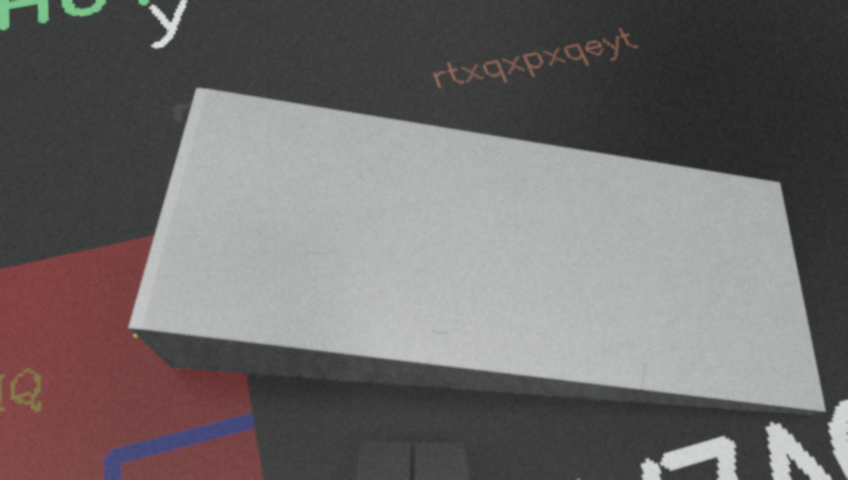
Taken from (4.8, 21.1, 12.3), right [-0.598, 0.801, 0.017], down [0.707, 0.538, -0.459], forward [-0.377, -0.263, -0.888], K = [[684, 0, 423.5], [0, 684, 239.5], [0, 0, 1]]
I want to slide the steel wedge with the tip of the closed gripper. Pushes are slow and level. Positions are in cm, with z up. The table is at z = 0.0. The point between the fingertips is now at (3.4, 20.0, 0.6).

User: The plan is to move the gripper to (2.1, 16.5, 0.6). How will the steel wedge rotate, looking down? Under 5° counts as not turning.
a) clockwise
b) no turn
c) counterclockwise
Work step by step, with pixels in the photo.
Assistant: The push goes from (412, 470) to (303, 292).
In the photo, it goes mostly up.
The center of mass is at (420, 250). Projected to the push's height, it's at (419, 254).
The push's line passes left of the center of mass.
Pushing up, left of the center of mass, turns it clockwise.
Answer: a
